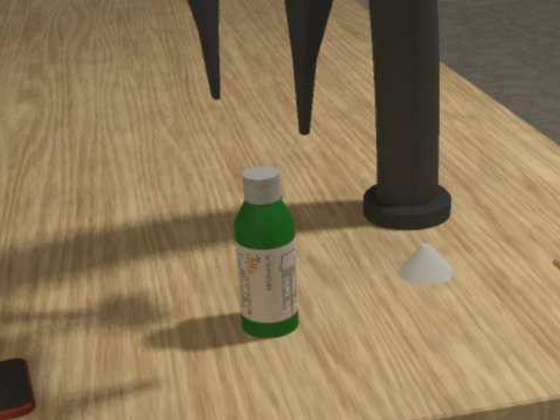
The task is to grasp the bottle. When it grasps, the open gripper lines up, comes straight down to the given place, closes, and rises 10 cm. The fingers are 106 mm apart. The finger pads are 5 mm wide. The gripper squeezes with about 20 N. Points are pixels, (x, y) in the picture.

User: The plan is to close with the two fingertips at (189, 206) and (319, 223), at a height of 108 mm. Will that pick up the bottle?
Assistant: No.
